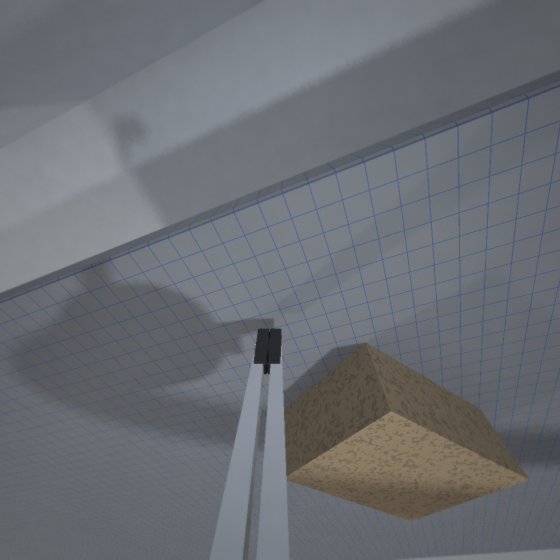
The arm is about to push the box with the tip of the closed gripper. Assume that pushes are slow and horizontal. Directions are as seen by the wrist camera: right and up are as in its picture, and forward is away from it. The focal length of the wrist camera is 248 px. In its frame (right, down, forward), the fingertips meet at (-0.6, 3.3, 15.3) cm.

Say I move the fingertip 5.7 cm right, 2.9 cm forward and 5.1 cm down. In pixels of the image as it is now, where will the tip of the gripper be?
(348, 394)

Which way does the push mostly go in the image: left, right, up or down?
right

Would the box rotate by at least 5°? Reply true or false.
false

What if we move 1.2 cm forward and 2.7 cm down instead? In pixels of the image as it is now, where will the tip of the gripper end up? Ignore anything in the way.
(270, 369)

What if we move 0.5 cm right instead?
(277, 333)
